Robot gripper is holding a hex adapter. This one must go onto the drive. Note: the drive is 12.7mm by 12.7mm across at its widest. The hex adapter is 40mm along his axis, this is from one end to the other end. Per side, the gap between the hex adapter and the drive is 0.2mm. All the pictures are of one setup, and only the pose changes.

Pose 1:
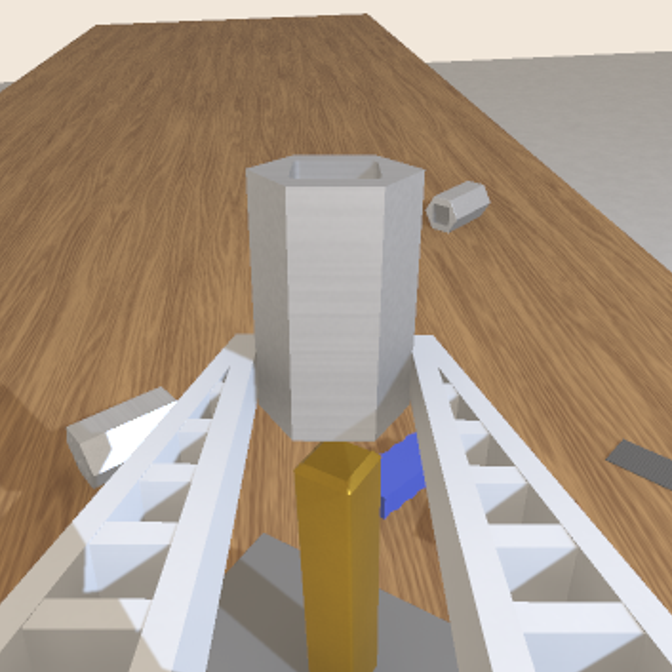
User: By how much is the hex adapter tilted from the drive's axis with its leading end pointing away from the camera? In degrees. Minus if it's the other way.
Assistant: -7
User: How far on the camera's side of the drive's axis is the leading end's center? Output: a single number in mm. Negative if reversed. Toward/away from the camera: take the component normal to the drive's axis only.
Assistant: 3
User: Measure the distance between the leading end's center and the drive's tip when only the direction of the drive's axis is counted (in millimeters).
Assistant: 15 mm

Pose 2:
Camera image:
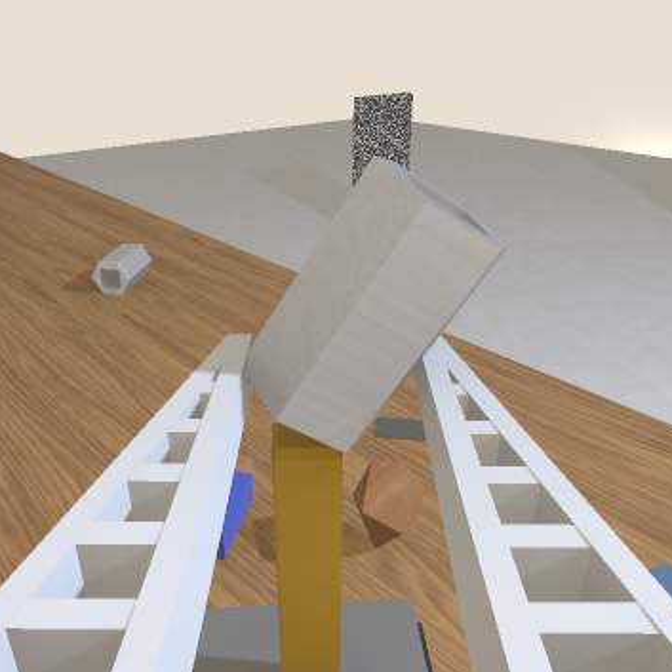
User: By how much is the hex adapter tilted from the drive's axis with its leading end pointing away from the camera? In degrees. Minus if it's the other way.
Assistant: 0
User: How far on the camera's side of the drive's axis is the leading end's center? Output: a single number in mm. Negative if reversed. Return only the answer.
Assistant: 4
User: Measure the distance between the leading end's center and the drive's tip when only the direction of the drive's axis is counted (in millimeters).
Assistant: 9 mm

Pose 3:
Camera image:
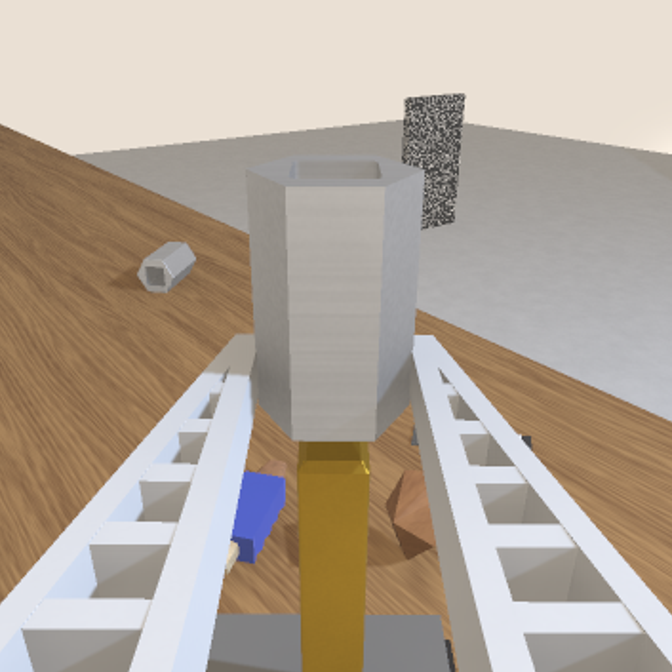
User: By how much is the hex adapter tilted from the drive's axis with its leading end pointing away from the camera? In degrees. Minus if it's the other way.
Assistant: 0
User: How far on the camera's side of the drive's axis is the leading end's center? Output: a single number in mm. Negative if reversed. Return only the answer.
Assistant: 0
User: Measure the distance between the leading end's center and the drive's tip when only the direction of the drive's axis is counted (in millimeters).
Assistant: 8 mm
